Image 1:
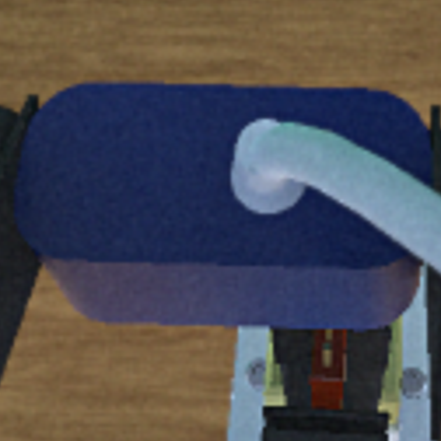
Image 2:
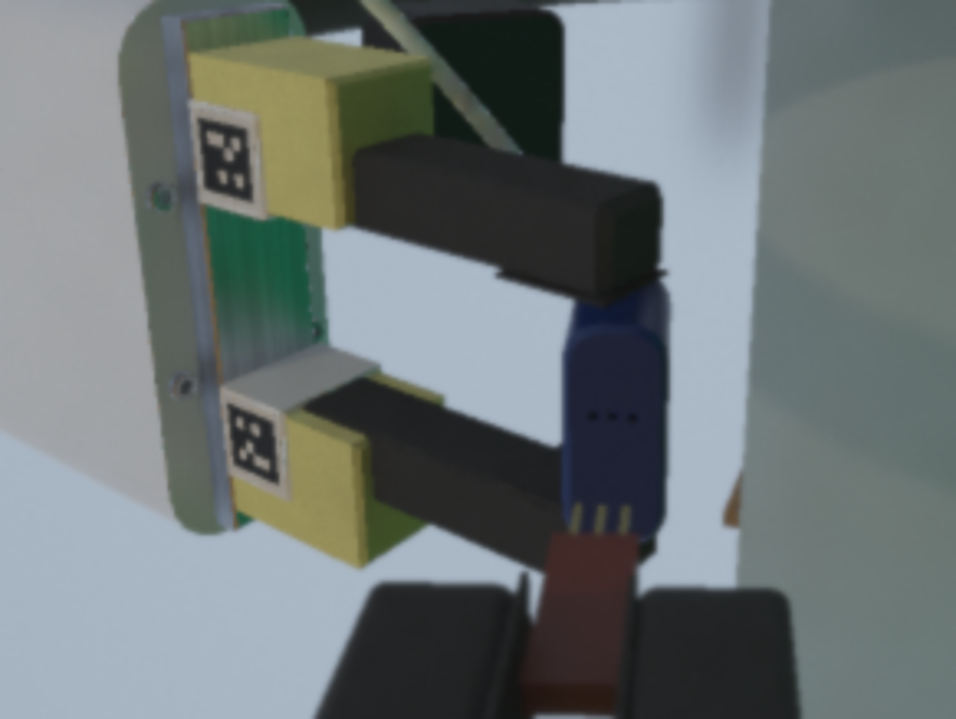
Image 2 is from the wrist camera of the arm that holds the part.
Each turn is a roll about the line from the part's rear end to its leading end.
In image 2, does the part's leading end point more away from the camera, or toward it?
away
